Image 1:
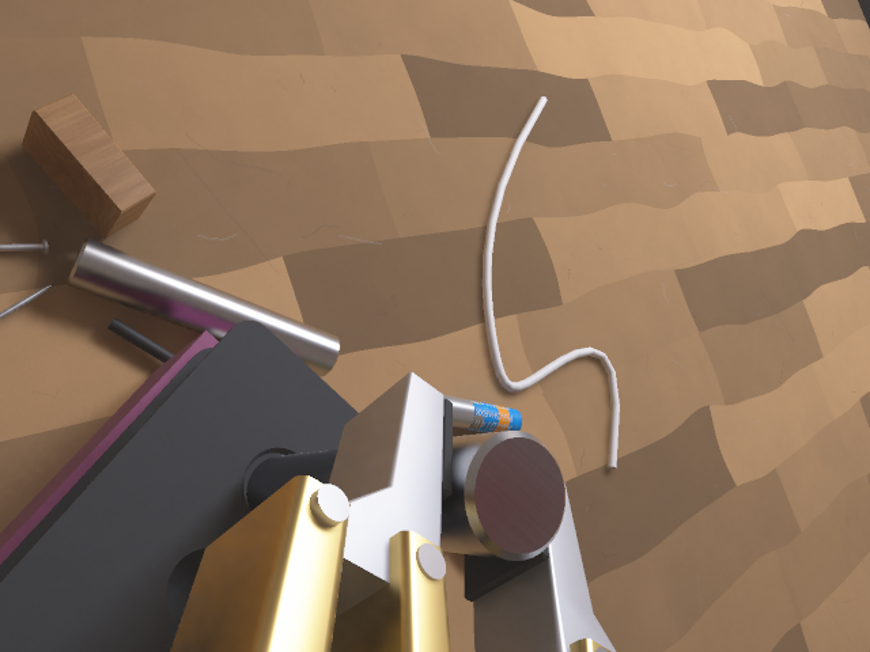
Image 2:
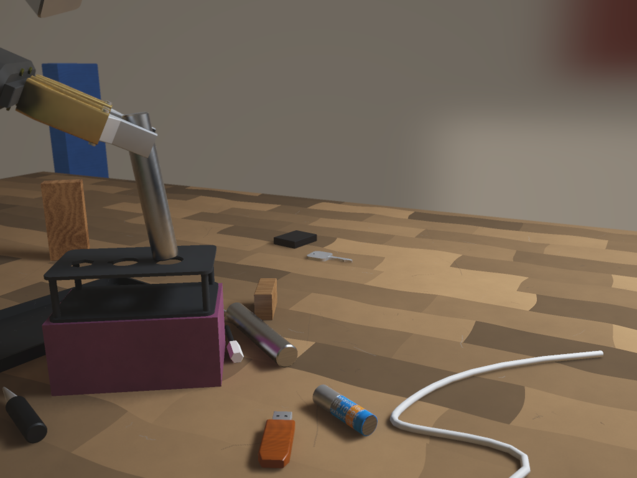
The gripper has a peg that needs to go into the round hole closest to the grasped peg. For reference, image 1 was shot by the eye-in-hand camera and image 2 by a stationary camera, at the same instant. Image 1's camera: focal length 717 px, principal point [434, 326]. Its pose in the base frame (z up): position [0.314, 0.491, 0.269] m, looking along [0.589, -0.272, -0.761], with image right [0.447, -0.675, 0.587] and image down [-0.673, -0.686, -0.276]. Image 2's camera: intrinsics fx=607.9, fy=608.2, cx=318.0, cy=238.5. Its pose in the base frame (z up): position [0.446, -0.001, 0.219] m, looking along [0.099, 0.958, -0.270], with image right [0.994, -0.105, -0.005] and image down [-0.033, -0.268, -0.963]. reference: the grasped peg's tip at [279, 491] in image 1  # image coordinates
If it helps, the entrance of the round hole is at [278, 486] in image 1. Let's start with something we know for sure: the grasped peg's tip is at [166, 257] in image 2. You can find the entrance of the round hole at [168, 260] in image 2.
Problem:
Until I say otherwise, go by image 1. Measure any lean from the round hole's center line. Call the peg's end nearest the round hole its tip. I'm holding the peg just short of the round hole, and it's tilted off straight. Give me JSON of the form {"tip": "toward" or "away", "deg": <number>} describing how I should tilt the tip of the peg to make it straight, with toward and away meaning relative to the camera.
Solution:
{"tip": "toward", "deg": 6}
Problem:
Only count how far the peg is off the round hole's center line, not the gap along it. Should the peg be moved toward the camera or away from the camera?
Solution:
away from the camera
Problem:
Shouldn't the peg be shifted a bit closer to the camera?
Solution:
No
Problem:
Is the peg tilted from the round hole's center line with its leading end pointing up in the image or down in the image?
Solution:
up
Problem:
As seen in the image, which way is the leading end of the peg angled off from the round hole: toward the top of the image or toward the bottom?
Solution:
top
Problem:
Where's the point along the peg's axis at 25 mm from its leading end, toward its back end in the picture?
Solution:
[314, 491]
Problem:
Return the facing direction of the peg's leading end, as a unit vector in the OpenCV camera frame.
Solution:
[-0.52, 0.19, 0.83]
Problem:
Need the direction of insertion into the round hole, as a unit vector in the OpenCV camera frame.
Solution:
[-0.59, 0.28, 0.76]
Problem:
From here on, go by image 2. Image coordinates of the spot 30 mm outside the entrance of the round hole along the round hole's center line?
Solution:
[165, 220]
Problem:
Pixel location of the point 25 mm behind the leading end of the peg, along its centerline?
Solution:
[159, 224]
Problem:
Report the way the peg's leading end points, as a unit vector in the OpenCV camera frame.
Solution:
[0.14, 0.95, 0.27]
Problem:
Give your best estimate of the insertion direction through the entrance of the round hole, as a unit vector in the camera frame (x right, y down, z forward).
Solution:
[0.01, 0.96, 0.27]
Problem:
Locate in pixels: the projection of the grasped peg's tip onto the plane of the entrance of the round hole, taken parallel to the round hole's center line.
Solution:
[166, 260]
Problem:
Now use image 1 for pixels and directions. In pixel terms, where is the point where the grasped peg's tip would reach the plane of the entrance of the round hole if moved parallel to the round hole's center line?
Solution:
[276, 492]
